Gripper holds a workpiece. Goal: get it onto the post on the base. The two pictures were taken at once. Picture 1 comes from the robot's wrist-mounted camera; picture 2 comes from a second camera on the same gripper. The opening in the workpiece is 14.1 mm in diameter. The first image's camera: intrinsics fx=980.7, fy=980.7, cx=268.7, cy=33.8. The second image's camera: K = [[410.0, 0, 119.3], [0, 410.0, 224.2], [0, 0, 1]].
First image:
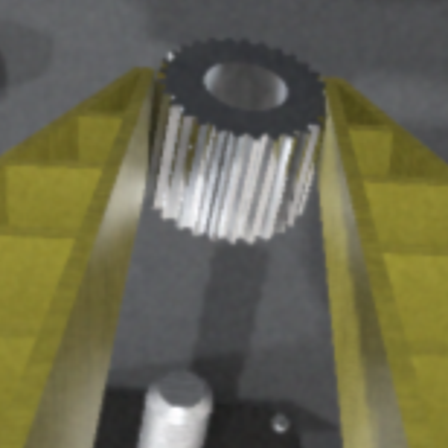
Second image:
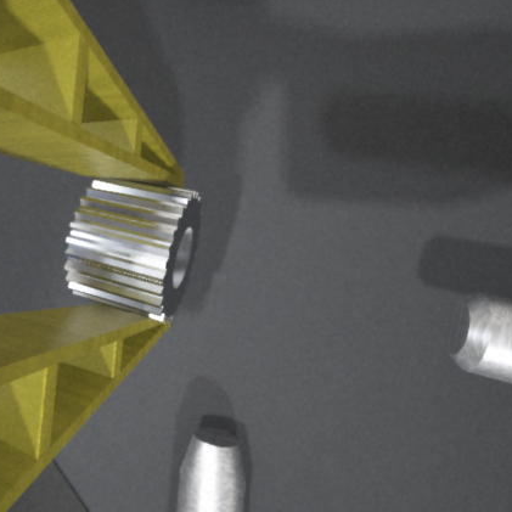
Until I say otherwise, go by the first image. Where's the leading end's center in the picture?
(224, 183)
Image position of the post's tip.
(181, 389)
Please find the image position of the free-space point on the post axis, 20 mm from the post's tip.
(196, 319)
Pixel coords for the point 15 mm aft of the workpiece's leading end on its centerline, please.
(238, 117)
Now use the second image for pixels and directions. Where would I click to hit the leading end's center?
(183, 257)
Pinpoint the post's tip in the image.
(456, 327)
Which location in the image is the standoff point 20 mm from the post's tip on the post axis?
(326, 296)
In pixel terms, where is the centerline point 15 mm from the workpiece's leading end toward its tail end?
(122, 242)
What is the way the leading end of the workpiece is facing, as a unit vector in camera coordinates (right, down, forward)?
[0.91, 0.21, -0.36]
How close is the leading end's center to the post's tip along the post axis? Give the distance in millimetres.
49.0 mm
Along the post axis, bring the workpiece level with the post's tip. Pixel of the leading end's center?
(444, 319)
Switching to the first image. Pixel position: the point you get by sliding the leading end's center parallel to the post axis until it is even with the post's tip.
(186, 367)
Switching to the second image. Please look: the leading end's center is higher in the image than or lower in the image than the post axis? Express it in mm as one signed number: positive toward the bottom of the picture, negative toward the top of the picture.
-0.9
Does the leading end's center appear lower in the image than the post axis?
No
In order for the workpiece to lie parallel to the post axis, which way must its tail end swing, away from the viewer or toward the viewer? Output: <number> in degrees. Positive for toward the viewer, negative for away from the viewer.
0
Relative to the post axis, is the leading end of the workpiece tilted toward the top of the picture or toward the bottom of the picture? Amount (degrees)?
1 degree down
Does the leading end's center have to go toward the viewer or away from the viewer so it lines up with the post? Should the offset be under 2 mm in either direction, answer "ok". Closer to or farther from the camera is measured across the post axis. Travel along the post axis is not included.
Toward
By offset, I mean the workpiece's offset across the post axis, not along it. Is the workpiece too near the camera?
No
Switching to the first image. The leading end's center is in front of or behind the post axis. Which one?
Behind
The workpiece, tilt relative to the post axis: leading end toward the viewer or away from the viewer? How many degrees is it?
0 degrees
